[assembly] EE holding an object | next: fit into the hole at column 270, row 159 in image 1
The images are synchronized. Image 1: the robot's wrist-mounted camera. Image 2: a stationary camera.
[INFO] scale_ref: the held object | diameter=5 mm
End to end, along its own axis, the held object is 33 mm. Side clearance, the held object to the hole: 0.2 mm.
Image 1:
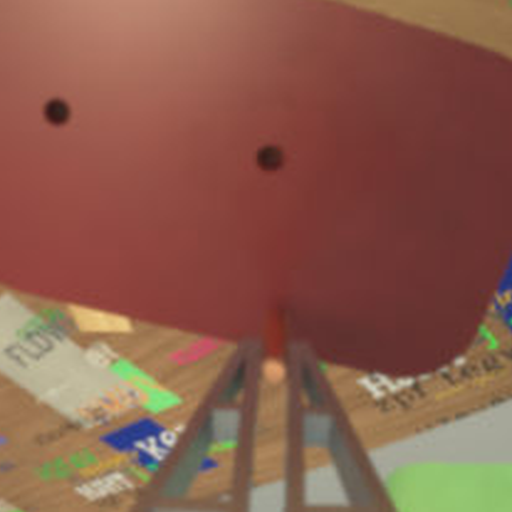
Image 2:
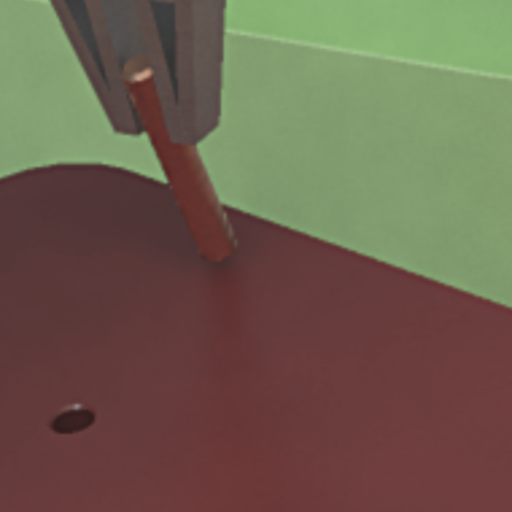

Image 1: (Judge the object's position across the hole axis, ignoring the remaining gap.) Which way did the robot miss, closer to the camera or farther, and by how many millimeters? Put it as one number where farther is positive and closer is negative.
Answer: +36.0 mm
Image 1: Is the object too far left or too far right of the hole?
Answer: right
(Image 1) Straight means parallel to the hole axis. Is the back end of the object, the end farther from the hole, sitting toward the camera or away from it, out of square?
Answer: Toward the camera
